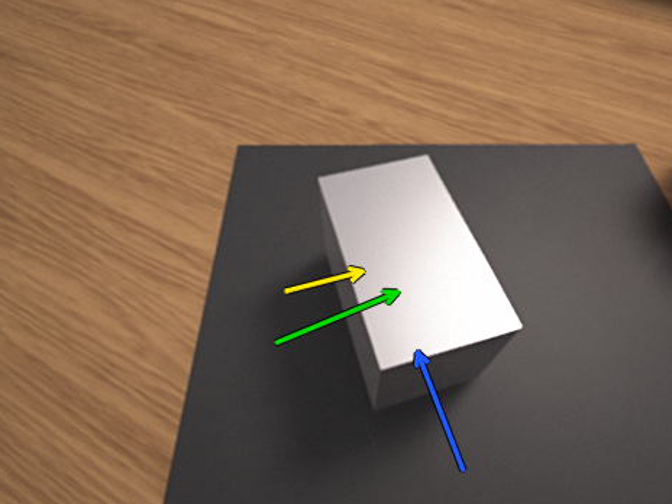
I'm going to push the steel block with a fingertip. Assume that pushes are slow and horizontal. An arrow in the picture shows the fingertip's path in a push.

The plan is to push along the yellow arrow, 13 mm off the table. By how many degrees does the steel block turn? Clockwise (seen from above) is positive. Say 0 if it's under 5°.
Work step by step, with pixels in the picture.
The push goes from (286, 291) to (362, 271).
In the picture, it goes mostly right.
The center of mass is at (401, 281). Projected to the push's height, it's at (397, 299).
The push's line passes above the center of mass.
Pushing right, above the center of mass, turns it clockwise.
Answer: 19
